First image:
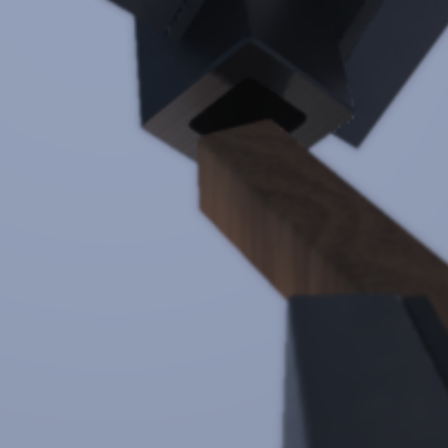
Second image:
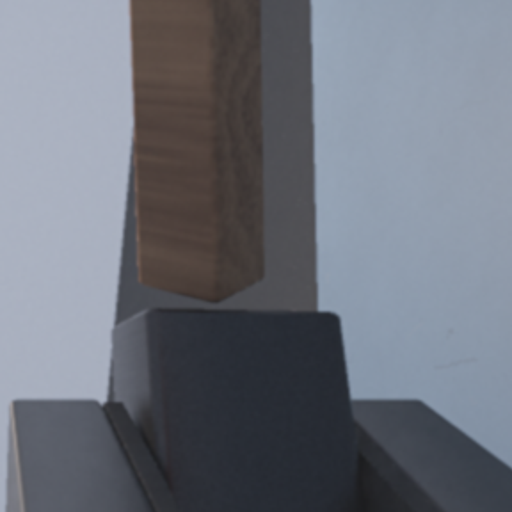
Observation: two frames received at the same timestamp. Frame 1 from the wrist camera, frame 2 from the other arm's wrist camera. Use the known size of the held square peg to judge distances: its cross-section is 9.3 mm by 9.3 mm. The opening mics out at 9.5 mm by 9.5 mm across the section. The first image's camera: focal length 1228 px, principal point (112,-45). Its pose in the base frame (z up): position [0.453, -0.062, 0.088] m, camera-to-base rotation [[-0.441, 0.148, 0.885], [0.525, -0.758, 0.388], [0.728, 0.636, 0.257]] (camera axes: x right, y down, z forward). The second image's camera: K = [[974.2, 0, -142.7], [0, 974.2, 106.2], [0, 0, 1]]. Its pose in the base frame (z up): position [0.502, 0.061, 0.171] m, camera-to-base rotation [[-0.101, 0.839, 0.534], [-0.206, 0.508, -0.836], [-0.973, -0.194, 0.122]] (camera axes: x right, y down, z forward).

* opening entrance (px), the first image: (247,121)
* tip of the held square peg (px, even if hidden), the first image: (234,164)
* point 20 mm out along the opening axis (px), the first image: (271,269)
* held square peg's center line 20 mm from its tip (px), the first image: (336,258)
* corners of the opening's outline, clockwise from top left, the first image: (186,124), (248,76), (309,117), (247,164)
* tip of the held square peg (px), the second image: (201,283)
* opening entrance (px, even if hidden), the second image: (215,320)
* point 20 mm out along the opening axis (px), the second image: (198,126)
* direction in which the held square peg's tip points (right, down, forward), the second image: [0.08, 0.98, 0.16]
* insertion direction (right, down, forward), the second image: [-0.03, 0.95, -0.32]
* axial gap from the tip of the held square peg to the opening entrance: 4 mm
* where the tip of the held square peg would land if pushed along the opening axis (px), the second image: (204,323)
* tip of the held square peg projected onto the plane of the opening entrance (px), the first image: (230,136)
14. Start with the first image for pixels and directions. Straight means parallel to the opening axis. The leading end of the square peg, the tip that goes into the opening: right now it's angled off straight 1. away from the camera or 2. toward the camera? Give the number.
1
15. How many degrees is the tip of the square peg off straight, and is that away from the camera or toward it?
14.5°, away from the camera
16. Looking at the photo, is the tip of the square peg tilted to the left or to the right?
To the left.
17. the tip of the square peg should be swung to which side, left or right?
right
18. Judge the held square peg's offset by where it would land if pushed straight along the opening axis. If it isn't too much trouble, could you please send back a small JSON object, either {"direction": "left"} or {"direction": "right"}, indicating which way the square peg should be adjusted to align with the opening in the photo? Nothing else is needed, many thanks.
{"direction": "right"}
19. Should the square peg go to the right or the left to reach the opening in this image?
The right
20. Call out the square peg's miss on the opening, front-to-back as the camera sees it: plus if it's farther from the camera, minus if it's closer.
+2 mm
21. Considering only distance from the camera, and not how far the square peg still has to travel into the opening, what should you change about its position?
Move it closer to the camera
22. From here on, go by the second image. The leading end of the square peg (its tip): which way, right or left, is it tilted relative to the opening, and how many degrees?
Left, 3.3°
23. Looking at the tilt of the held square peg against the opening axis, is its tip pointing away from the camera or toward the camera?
away
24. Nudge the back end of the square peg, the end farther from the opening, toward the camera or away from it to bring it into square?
Away from it
